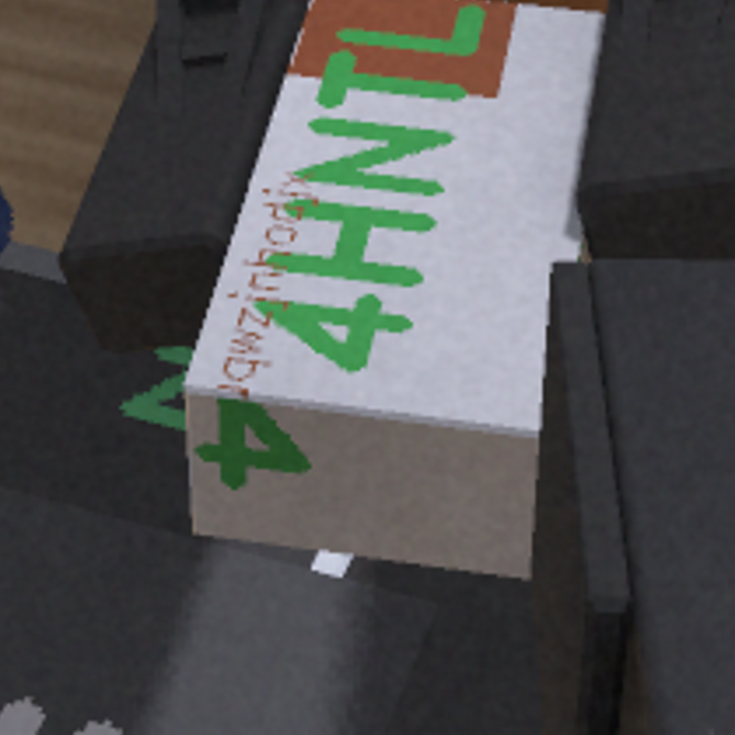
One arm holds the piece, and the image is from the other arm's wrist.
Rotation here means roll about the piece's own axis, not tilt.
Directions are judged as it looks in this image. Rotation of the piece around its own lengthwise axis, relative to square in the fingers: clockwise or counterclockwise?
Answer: Clockwise
